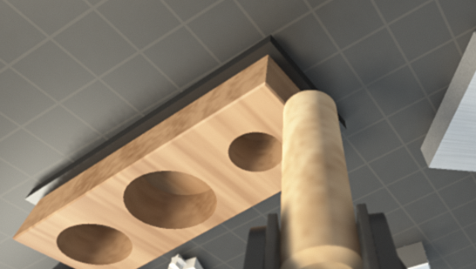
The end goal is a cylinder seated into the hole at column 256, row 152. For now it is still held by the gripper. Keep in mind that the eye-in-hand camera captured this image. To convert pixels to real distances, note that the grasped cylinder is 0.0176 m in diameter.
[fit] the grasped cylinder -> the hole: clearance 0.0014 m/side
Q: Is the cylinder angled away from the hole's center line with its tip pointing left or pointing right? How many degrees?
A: 0 degrees

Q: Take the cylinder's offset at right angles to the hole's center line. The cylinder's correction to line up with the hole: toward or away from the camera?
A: Away

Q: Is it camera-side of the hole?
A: Yes.
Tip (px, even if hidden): (309, 108)
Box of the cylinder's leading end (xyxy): [289, 91, 329, 123]
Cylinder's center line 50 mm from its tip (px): (320, 251)
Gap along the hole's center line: 2.6 mm
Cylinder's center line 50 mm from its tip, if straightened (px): (320, 251)
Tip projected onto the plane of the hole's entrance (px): (309, 103)
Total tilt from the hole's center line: 0 degrees
